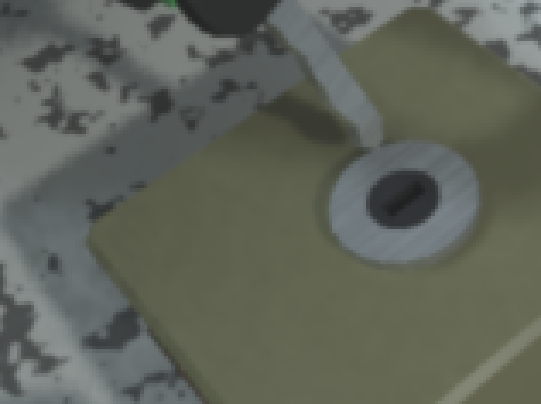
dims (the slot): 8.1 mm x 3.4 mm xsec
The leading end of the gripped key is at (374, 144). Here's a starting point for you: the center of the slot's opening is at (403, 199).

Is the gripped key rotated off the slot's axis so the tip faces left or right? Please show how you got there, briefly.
Tip at (374, 144)
30 mm back along its center line: (280, 18)
If it were straight, that would be at (334, 21)
The difference has a component of 51.3 px left
At about 6.28 px/mm, that's 51.3 / 6.28 = 8.2 mm
Its tail end leans asin(8.2 / 30) = 16° that way, so its tip points right
Answer: Right

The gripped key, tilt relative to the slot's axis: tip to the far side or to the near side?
Near side

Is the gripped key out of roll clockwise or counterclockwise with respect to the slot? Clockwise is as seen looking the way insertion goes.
Counterclockwise

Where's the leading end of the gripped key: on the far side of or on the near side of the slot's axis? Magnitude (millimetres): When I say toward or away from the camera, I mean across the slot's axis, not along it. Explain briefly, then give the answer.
Tip at (374, 144), slot at (403, 199)
Gap along the axis ≈ 2.9 mm
Pushed straight in, it lands at (377, 154)
Its miss has a component of 50.1 px to the far side
Scale that way ≈ 4.24 px/mm
Offset = 50.1 / 4.24 = 11.8 mm
Answer: 11.8 mm to the far side
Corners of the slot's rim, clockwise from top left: (379, 207), (415, 180), (426, 190), (391, 217)
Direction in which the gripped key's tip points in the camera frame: [0.44, 0.62, 0.65]
